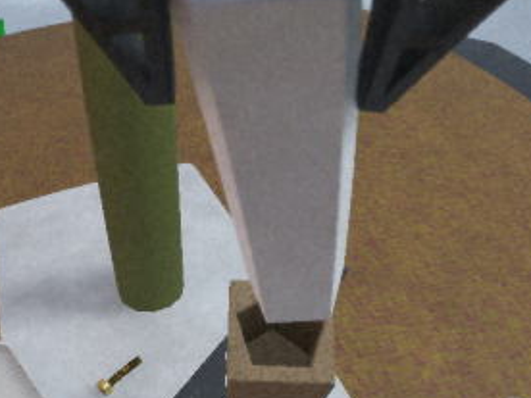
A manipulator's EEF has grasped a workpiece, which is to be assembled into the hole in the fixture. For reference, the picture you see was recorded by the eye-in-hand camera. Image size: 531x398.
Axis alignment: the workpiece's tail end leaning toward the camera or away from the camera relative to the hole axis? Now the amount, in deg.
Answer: 5.3° toward
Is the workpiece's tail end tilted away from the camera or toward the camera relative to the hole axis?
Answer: Toward
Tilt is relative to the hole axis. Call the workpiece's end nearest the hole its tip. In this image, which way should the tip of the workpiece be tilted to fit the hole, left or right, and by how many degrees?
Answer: Left, 8.5 degrees
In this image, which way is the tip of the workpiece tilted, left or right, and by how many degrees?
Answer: Right, 8.5 degrees
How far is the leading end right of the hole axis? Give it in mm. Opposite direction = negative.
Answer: +1
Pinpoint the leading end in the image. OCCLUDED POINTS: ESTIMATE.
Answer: [295, 283]
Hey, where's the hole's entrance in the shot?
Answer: [281, 329]
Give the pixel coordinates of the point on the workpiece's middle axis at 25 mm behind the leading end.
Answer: [291, 227]
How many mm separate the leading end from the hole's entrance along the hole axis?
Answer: 24 mm
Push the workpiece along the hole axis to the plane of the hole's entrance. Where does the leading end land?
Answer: [284, 325]
